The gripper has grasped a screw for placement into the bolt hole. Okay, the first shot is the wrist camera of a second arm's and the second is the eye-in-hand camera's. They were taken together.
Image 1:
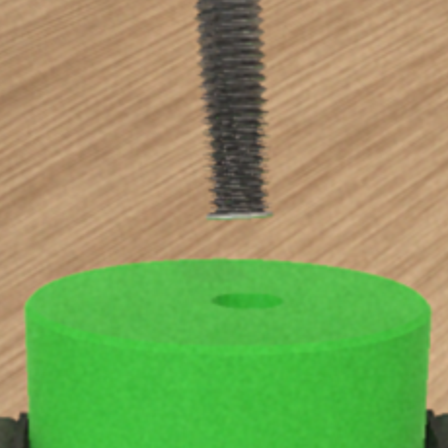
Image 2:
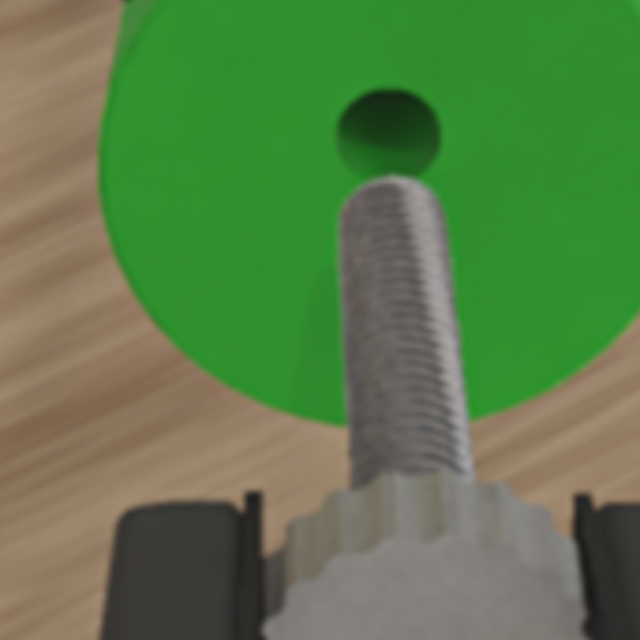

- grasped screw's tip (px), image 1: (240, 218)
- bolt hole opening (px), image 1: (247, 300)
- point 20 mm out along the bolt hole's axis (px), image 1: (249, 121)
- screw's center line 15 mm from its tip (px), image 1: (233, 85)
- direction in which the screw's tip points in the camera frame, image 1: [0.05, 0.99, 0.16]
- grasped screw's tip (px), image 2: (391, 219)
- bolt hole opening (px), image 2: (388, 136)
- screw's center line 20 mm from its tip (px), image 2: (404, 389)
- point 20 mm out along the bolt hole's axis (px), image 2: (400, 257)
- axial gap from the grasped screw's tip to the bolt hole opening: 9.0 mm
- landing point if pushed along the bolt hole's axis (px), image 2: (386, 167)
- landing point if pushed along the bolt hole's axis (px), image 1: (239, 295)

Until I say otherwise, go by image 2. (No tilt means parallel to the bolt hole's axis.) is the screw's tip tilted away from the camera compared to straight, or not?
no

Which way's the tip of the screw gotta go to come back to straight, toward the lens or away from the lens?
Away

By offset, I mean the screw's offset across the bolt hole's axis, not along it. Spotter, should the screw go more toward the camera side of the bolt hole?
Yes

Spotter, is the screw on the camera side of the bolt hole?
No
